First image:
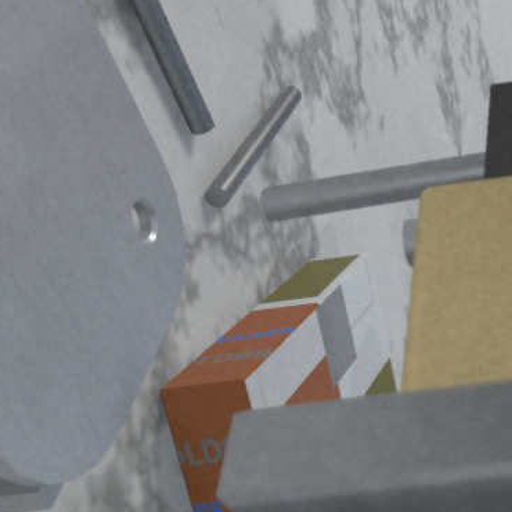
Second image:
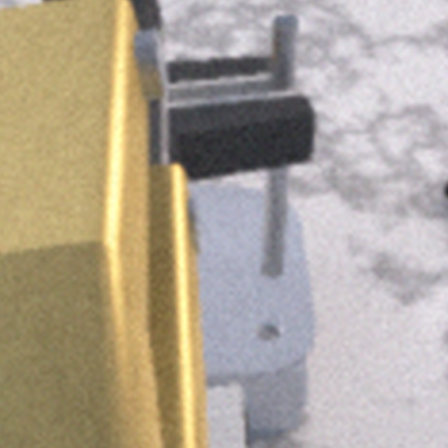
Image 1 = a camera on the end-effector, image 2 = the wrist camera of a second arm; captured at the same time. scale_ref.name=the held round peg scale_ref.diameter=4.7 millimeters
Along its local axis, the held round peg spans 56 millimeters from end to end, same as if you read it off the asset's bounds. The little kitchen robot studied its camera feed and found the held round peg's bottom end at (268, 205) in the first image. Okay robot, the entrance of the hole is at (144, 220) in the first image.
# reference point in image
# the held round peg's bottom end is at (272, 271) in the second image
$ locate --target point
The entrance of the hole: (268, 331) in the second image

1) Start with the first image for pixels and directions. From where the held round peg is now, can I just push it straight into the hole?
Yes. It's lined up and straight, so guide it straight in.
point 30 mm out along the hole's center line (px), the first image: (360, 192)
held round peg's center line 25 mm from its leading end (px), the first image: (448, 175)
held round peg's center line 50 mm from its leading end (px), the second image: (284, 52)
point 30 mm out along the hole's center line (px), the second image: (276, 223)
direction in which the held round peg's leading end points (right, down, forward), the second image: [-0.03, 0.74, 0.67]
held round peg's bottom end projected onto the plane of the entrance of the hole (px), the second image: (267, 331)
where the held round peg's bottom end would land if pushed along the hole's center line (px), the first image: (144, 221)
